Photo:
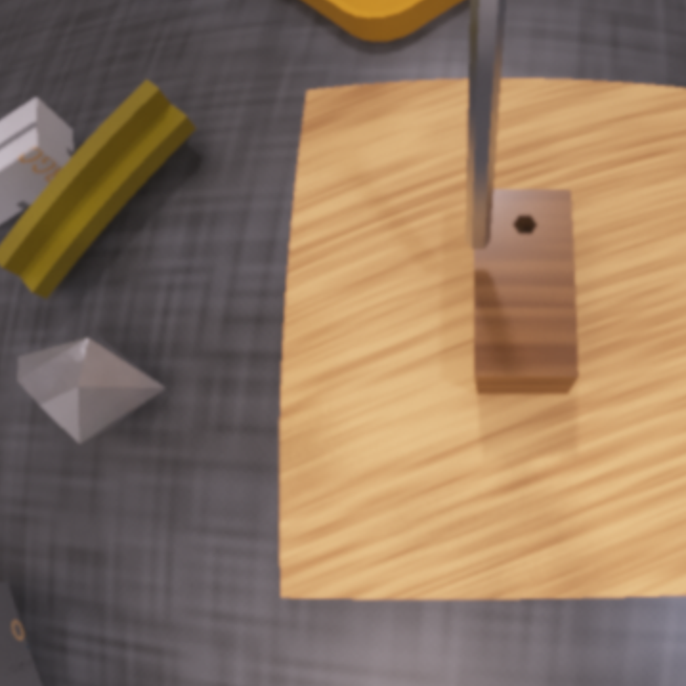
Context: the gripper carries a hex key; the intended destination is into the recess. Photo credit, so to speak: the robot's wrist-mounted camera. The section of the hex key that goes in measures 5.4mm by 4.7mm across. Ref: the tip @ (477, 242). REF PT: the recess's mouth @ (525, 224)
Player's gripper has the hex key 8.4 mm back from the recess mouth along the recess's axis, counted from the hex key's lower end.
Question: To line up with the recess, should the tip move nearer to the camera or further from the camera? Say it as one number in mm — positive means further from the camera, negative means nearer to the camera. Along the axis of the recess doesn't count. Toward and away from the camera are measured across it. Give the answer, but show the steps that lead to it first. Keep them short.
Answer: Tip at (477, 242), recess at (525, 224)
Gap along the axis ≈ 8.4 mm
Pushed straight in, it lands at (478, 256)
Its miss has a component of 33.2 px nearer to the camera
Scale that way ≈ 3.85 px/mm
Offset = 33.2 / 3.85 = 8.6 mm
Final answer: +8.6
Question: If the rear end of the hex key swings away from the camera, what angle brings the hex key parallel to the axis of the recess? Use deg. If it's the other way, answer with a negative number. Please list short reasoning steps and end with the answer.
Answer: If it were straight, the hex key would be seen about 24° from end-on
It's seen about 41° from end-on
Its rear end leans 41 - 24 = 17° further from the camera, so its tip points nearer to the camera
Final answer: -17
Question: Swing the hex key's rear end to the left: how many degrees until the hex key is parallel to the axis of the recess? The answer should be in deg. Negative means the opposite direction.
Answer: +2
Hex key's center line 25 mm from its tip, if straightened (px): (474, 188)
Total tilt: 17°
